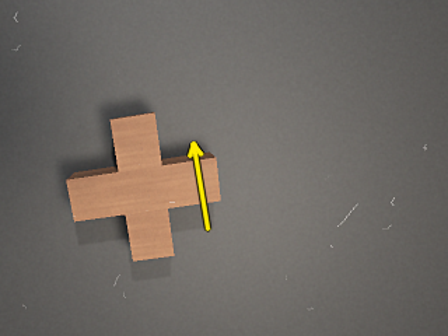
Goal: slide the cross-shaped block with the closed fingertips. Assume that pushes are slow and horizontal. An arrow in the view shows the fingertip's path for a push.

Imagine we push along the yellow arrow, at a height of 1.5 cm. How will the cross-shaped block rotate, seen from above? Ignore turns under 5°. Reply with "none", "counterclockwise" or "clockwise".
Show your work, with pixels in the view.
The push goes from [207, 228] to [193, 143].
In the view, it goes mostly up.
The center of mass is at [143, 185].
The push's line passes right of the center of mass.
Pushing up, right of the center of mass, turns it counterclockwise.
Answer: counterclockwise
